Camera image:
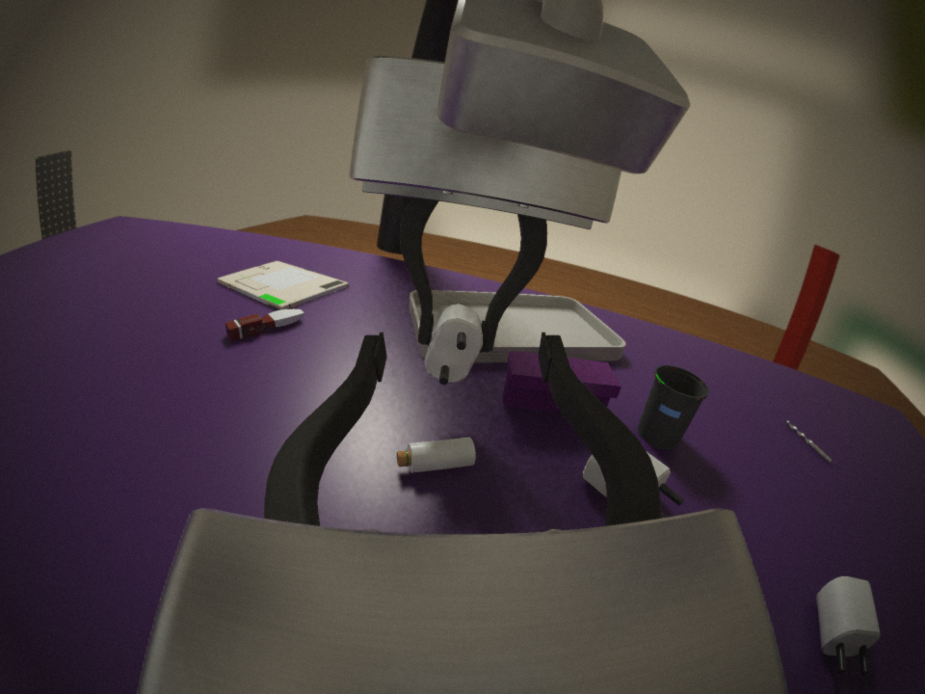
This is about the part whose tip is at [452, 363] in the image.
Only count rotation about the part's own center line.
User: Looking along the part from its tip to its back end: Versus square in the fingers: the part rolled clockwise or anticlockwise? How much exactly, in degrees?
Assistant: Clockwise, 16.6°

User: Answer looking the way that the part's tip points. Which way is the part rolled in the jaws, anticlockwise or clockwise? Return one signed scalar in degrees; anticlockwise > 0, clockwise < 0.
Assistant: +16.6
